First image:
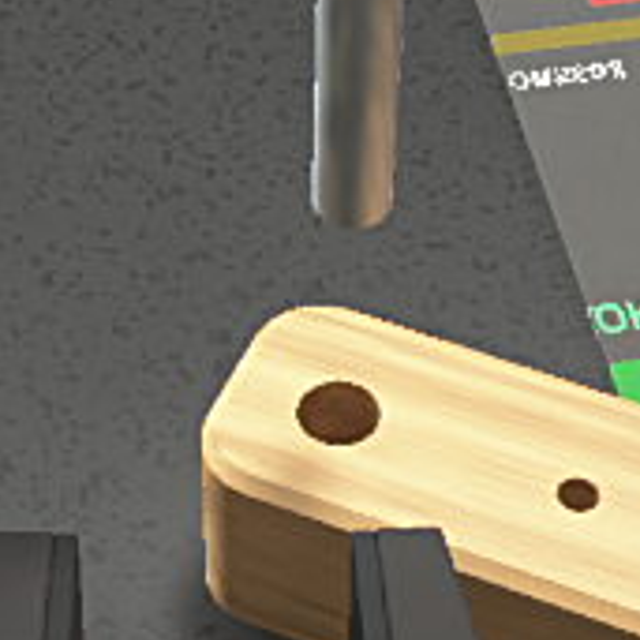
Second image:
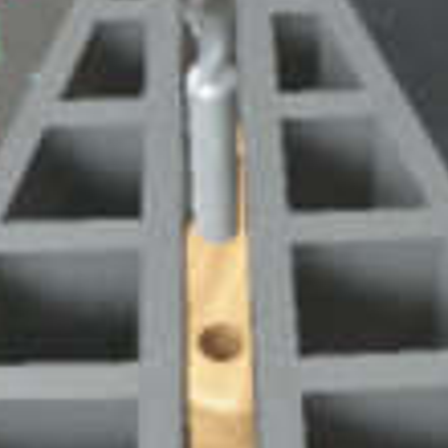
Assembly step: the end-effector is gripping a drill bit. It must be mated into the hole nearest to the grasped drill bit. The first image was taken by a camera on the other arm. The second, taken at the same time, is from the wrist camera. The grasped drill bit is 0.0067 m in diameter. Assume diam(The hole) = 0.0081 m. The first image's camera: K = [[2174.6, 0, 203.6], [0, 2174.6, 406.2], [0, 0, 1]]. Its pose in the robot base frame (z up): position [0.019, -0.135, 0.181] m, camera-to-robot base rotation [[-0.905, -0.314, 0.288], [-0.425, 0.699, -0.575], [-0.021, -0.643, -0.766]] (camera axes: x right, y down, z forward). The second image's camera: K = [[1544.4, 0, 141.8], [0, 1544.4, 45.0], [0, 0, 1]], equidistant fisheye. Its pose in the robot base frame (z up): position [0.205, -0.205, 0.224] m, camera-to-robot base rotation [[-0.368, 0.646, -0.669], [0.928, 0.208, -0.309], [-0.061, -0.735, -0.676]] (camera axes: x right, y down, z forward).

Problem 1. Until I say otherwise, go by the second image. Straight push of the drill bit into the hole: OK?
Yes. It's lined up and straight, so push it straight in.
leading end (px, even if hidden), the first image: [351, 206]
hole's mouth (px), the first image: [338, 413]
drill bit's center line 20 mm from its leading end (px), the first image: [359, 23]
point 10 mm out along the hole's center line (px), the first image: [341, 342]
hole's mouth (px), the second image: [221, 342]
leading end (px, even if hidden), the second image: [218, 229]
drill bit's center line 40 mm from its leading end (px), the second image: [210, 29]
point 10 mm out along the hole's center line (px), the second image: [220, 304]
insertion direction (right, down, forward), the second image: [0.06, 0.73, 0.68]
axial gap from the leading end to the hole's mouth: 27.6 mm
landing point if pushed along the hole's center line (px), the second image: [222, 340]
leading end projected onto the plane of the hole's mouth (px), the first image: [342, 413]

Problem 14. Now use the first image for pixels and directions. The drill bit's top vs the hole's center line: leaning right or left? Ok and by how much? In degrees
0.0 degrees
